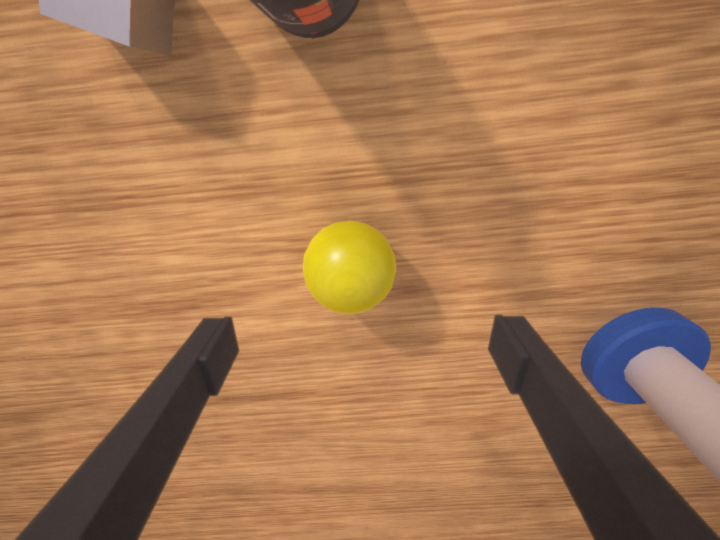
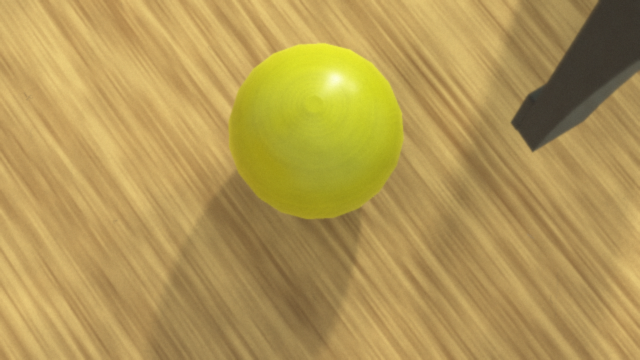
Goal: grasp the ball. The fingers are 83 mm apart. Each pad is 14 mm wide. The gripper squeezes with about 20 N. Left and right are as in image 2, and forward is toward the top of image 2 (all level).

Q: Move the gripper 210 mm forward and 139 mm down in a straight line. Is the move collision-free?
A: No.
